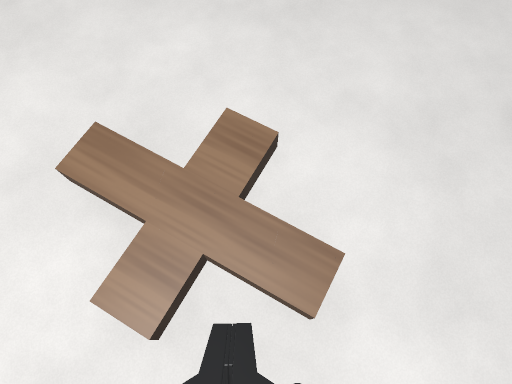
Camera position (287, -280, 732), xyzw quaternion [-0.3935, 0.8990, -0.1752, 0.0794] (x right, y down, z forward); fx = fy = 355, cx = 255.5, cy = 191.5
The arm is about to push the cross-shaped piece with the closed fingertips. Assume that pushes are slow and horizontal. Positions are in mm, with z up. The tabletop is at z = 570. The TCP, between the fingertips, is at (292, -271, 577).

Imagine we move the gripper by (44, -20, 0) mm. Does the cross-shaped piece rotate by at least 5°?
No
